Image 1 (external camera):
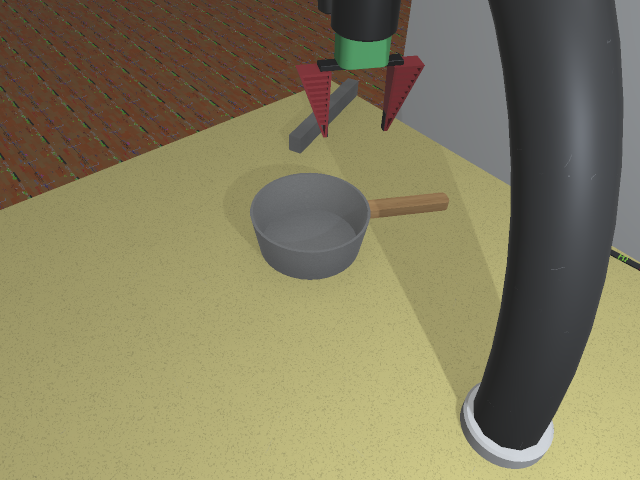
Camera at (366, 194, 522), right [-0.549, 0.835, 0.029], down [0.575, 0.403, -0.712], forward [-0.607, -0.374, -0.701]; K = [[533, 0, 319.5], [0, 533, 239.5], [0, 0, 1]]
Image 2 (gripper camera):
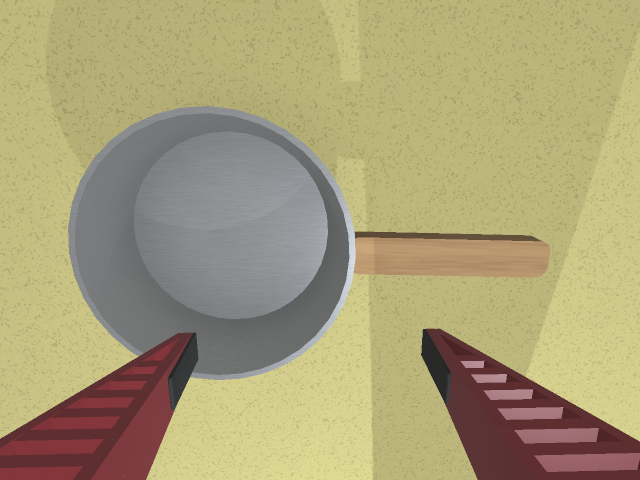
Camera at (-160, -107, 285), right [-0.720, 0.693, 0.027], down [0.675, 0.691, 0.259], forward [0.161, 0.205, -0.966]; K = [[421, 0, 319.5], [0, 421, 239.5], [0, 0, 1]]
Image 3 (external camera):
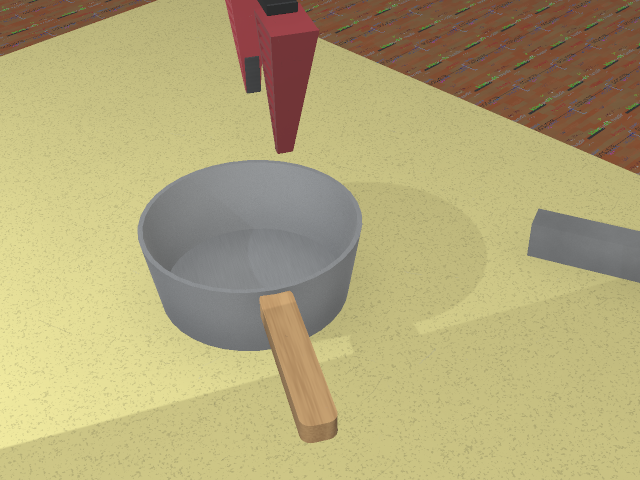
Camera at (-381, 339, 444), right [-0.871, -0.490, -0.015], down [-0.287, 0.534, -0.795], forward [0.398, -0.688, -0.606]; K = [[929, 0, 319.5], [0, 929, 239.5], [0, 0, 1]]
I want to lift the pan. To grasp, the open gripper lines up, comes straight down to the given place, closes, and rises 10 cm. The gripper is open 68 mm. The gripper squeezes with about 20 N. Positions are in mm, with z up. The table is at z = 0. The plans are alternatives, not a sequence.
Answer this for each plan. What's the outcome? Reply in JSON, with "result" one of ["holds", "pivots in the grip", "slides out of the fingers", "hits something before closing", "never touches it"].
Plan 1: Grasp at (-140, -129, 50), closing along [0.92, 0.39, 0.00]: {"result": "pivots in the grip"}
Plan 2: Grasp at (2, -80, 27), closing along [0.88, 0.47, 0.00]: {"result": "pivots in the grip"}
